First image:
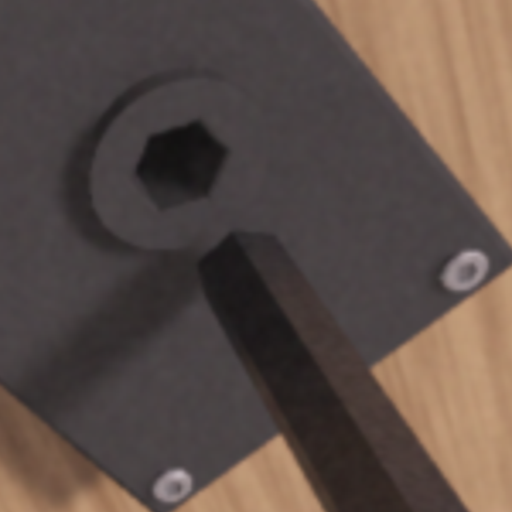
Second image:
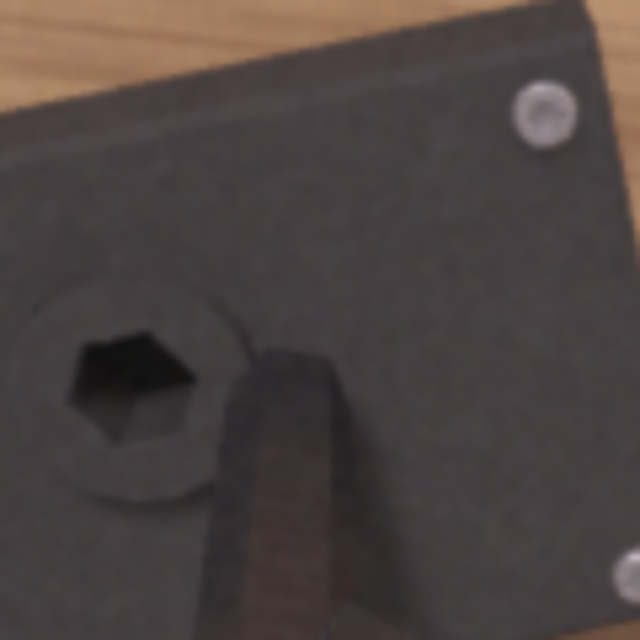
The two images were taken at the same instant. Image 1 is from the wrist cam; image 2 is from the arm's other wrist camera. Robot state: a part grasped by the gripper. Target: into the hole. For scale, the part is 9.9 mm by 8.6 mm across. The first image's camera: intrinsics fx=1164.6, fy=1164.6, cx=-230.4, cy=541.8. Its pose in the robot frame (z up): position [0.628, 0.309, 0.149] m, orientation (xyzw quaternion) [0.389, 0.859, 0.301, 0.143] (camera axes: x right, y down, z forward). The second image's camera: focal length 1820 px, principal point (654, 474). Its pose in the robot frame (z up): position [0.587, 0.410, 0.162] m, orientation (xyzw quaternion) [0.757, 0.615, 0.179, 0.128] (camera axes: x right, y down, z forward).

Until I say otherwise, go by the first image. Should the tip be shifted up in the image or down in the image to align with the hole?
up
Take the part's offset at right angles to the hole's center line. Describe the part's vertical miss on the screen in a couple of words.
Too far down
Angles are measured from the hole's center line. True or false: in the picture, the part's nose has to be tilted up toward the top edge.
False
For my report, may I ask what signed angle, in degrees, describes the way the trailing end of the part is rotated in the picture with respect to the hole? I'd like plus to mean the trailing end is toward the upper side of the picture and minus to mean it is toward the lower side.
-2°
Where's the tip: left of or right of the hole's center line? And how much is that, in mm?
right, 8.0 mm
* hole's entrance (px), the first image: (179, 168)
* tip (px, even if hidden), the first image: (237, 264)
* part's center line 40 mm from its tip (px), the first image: (374, 483)
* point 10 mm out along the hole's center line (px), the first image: (204, 204)
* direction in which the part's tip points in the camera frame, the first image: [0.00, -0.66, 0.75]
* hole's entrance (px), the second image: (133, 392)
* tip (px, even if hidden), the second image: (290, 399)
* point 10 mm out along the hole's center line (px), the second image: (113, 441)
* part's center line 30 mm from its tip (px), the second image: (279, 578)
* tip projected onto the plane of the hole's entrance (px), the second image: (293, 384)
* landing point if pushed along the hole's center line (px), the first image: (229, 252)
